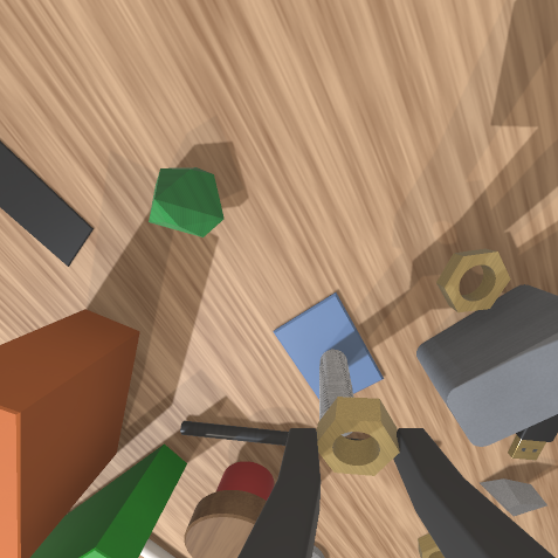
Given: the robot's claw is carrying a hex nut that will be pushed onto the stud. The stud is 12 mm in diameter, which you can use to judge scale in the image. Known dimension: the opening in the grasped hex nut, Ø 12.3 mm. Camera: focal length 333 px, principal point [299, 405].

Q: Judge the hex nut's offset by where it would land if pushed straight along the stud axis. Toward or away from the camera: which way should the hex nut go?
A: Away from the camera
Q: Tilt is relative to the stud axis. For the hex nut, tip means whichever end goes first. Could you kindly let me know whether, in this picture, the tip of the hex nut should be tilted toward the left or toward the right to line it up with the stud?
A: The tip should be tilted toward the left.
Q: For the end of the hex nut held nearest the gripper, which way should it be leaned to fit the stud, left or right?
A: right
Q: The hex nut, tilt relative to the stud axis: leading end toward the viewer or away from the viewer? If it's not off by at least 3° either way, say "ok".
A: toward
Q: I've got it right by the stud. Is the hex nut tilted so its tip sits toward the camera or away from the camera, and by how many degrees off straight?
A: Tip toward the camera, 5°
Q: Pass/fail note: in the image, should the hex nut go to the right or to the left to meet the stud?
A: To the left
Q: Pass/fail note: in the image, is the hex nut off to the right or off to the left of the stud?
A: Off to the right
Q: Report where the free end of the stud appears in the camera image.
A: [338, 422]
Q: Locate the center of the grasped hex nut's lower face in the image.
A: [356, 424]
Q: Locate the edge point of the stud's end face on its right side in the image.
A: [357, 420]
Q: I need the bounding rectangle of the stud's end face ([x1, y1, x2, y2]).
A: [320, 406, 357, 437]
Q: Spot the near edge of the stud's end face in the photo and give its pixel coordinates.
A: [336, 406]
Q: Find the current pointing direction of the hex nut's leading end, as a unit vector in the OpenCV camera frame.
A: [0.16, -0.59, 0.79]
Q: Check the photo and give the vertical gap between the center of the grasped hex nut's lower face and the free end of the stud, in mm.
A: 5.8
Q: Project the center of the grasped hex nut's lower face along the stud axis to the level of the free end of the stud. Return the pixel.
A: [354, 413]
